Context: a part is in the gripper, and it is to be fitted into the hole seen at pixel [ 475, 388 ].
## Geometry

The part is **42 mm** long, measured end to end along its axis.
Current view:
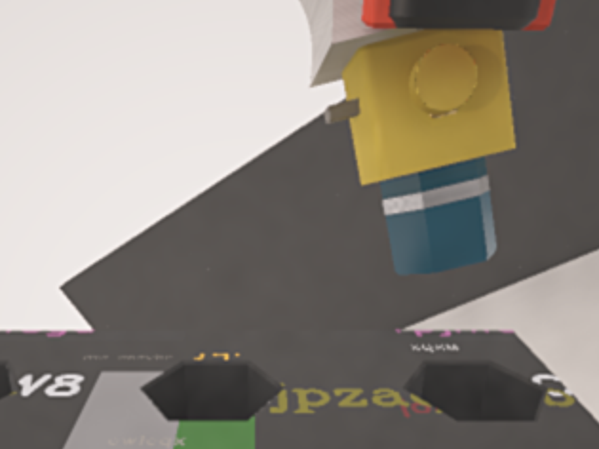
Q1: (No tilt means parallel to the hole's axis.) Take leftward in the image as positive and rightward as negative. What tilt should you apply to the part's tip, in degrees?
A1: 16°
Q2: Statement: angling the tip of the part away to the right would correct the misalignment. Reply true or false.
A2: false
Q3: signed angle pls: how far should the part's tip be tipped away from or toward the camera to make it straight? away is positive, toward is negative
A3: +7°
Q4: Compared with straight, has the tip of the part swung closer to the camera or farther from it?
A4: closer
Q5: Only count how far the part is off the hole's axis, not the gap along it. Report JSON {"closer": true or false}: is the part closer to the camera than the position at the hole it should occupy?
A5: {"closer": false}
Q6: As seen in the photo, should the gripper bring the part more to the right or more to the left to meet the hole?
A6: It should bring it more to the right.
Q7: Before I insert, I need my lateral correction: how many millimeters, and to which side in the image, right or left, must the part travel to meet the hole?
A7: 6.0 mm, right
